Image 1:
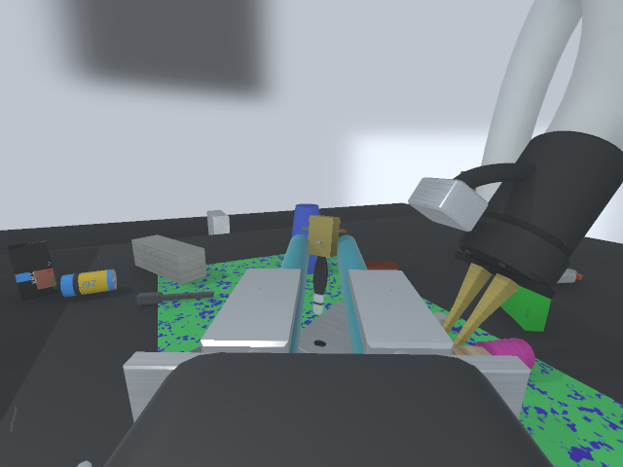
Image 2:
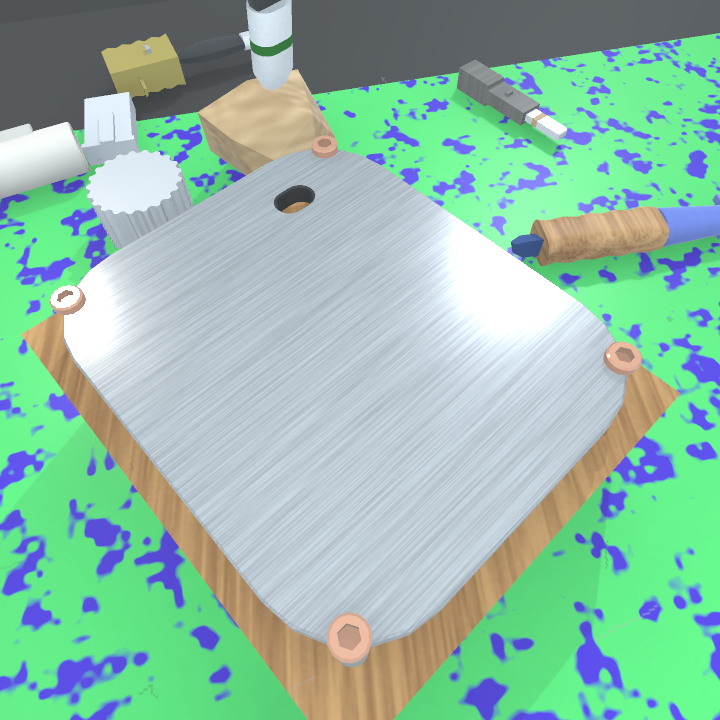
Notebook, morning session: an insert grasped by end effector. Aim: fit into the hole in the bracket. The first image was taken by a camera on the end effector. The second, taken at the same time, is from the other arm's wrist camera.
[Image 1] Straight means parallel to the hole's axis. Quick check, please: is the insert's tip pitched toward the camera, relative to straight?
Yes
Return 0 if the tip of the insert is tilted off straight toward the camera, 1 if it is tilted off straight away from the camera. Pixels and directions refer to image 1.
0
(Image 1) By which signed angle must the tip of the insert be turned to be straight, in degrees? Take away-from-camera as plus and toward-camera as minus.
+6°
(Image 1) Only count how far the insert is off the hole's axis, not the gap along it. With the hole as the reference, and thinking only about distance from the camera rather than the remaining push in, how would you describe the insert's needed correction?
Further from the camera
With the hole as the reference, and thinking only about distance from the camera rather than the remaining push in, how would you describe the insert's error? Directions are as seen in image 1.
Closer to the camera than the target
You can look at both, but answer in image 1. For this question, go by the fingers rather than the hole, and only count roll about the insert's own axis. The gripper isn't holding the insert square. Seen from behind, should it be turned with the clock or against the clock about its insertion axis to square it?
It should be turned against the clock.
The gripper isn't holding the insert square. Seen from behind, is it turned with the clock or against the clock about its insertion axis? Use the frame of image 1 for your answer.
It's turned with the clock.
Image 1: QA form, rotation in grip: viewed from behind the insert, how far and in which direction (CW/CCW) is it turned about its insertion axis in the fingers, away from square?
29° CW
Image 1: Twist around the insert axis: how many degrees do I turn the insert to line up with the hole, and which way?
3°, clockwise
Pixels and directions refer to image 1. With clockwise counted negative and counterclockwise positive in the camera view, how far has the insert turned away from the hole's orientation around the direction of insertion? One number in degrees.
+3°
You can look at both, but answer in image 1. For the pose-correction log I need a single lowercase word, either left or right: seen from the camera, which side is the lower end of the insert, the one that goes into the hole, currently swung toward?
left
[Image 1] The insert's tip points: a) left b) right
a
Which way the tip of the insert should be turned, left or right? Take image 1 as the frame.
It should be turned to the right.
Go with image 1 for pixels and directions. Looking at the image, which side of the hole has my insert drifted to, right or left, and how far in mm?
Left, 1.9 mm
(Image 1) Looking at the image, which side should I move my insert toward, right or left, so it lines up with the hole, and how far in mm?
Right, 1.9 mm
